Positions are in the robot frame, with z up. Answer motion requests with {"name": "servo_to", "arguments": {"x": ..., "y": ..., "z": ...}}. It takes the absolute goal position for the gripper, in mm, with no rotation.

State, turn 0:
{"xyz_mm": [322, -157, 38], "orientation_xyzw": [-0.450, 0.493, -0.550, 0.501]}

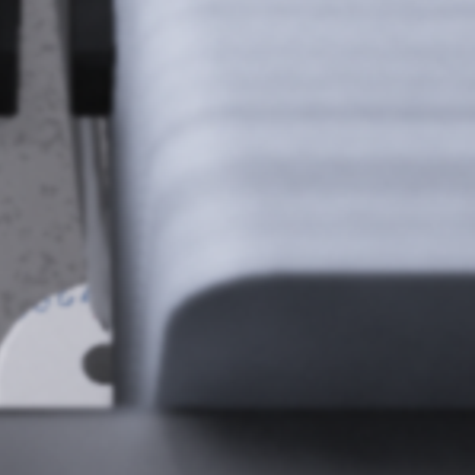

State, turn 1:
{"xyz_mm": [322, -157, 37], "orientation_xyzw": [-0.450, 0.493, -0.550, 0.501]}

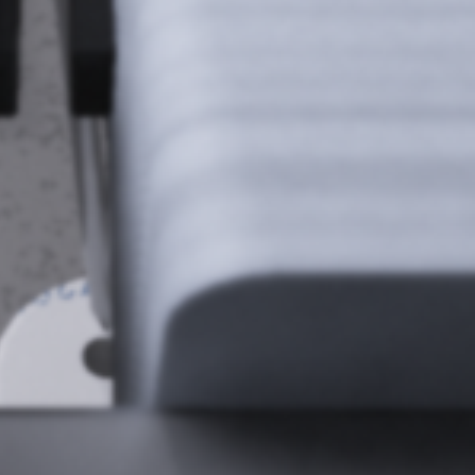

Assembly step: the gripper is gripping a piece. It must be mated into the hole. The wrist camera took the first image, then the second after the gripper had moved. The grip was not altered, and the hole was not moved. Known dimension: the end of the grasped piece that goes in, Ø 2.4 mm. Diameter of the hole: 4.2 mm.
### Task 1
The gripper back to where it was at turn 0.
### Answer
{"name": "servo_to", "arguments": {"x": 322, "y": -157, "z": 38}}
